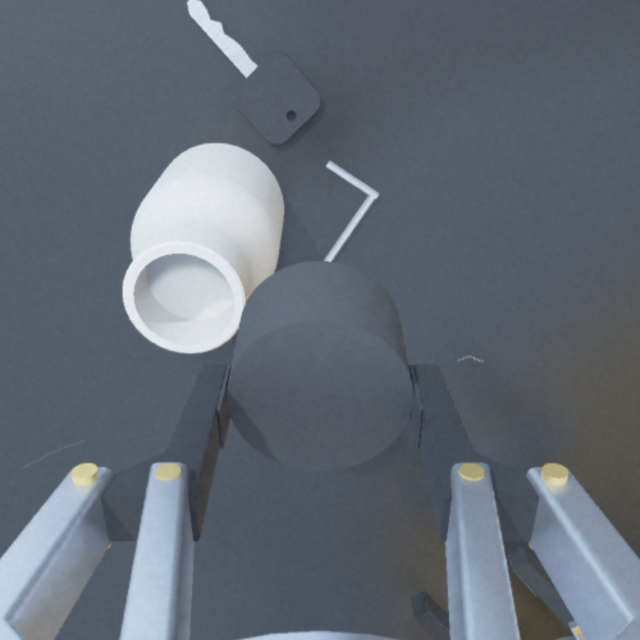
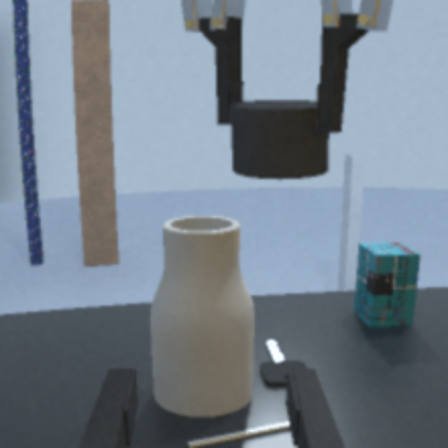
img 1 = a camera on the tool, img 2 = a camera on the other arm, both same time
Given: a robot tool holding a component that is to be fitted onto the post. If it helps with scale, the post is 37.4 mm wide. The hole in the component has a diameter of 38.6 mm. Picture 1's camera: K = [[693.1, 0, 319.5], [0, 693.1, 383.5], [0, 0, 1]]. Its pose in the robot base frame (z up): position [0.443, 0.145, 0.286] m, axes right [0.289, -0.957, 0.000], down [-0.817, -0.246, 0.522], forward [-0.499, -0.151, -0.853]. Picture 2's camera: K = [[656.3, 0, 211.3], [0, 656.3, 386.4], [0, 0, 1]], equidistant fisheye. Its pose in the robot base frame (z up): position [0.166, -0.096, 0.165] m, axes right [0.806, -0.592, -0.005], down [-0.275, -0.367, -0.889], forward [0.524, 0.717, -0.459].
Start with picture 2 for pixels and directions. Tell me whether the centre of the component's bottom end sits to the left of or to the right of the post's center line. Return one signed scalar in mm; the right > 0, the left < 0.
36.5

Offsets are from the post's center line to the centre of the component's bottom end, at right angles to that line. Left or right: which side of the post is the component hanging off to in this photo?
right

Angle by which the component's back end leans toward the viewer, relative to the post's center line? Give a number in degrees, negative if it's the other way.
3

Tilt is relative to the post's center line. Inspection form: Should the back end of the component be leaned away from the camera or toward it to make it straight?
The back end should be leaned 3° away from the camera.

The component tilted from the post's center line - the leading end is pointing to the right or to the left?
Right

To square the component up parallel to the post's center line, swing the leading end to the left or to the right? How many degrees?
Left, 2°

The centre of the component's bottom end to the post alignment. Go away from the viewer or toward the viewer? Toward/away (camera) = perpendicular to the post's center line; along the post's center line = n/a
Away

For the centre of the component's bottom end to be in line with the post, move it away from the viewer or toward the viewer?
Away
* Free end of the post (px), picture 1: (184, 300)
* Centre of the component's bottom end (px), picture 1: (320, 334)
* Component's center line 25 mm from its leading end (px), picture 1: (320, 389)
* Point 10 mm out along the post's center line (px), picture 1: (178, 315)
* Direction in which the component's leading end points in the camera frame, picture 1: [0.00, -0.58, 0.82]
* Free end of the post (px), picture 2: (201, 223)
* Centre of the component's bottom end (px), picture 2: (280, 169)
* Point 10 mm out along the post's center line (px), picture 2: (201, 203)
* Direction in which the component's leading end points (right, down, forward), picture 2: [0.05, 0.86, 0.51]
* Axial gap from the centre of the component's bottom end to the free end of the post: 30.0 mm
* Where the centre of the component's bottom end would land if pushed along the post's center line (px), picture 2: (279, 234)
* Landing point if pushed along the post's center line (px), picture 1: (320, 288)

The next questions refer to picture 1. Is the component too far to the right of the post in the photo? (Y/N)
Y

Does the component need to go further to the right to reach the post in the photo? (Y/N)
N

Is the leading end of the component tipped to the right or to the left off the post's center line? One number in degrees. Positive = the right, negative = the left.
-1
